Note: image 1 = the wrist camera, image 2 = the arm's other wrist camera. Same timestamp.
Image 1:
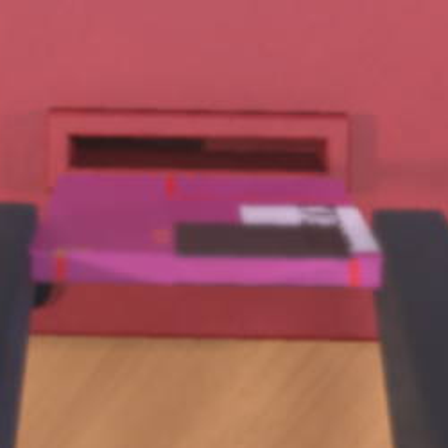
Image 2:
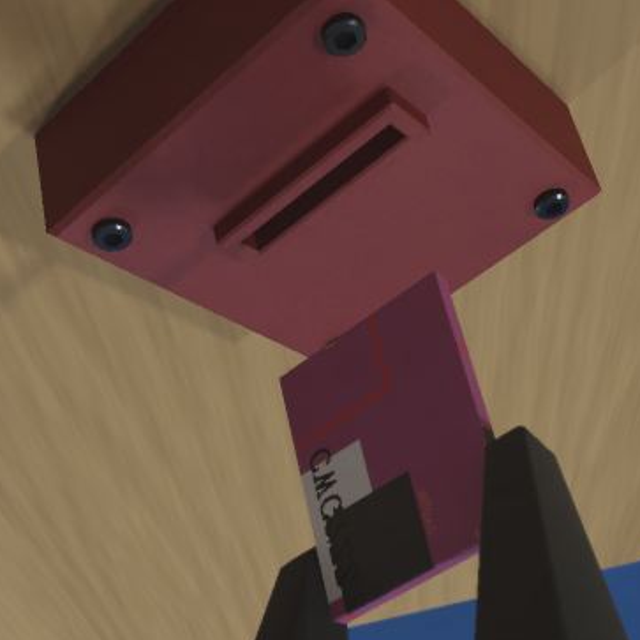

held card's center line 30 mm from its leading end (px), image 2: (419, 560)
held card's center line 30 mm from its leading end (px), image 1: (205, 264)
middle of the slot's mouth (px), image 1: (197, 154)
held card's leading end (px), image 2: (358, 328)
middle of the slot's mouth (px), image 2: (321, 193)
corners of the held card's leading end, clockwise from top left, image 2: (278, 376), (433, 269), (445, 276), (290, 382)
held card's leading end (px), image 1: (199, 188)
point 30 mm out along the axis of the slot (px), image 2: (374, 395)
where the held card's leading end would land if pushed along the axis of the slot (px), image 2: (323, 194)
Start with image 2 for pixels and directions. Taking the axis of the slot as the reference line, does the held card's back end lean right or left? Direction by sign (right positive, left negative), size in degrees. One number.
0
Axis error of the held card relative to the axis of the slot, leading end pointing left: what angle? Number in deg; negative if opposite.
0
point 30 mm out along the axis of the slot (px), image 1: (200, 213)
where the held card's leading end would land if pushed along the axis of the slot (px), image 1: (197, 151)
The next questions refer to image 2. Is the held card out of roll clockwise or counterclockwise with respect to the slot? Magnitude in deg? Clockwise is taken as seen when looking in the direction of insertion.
0°
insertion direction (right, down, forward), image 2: [-0.23, -0.86, 0.45]
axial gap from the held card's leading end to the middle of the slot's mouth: 20.6 mm
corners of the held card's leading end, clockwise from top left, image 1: (59, 174), (340, 178), (339, 203), (59, 198)
